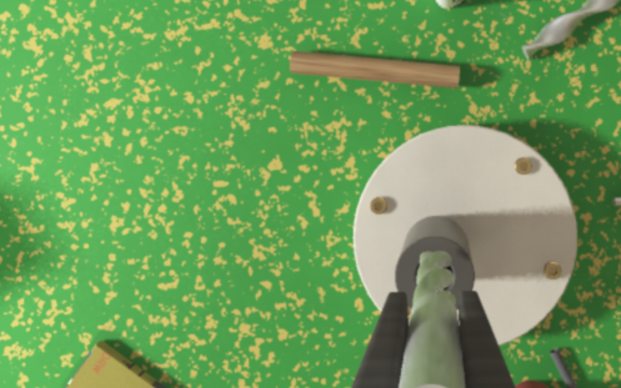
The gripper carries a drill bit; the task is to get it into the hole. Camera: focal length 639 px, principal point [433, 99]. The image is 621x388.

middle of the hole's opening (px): [434, 276]
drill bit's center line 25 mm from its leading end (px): [435, 277]
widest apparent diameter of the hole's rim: 38 px
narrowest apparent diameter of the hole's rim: 38 px
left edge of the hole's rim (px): [415, 276]
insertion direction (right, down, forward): [0.02, 0.05, 1.00]
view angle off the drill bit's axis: 10 degrees
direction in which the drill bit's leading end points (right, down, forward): [0.01, 0.06, 1.00]
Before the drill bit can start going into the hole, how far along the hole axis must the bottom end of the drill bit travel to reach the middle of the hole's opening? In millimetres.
Unclear from nearly end-on: roughly 0 to 19 mm. A side view would help.
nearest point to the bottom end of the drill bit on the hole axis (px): [434, 280]
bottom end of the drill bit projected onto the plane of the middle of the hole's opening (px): [435, 255]
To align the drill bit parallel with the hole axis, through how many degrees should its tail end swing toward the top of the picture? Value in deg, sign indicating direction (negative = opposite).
-1
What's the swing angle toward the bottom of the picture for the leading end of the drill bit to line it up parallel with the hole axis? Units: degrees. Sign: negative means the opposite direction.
-1
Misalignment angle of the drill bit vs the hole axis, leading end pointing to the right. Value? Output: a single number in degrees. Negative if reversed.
0
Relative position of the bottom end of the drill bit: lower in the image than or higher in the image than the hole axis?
higher
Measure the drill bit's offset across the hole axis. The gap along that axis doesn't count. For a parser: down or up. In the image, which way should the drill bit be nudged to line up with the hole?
down
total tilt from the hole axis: 1 degree
